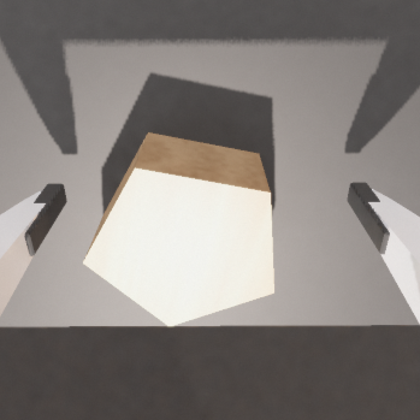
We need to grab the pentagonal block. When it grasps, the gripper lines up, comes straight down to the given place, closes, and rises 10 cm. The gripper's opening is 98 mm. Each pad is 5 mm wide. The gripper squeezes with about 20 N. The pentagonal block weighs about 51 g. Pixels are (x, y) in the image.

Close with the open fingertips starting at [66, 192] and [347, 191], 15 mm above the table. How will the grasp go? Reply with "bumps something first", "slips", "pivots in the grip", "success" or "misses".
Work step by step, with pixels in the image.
Way in: clear.
The fingers overlap it by 13 mm from their tips.
Width at the pads: 52 mm
Once gripped, the pads press on it about 20° from head-on.
Weight: about 51 g
Center of mass: [188, 228], 16 mm horizontally from the middle of where it's gripped
The pads can hold that.
Answer: success
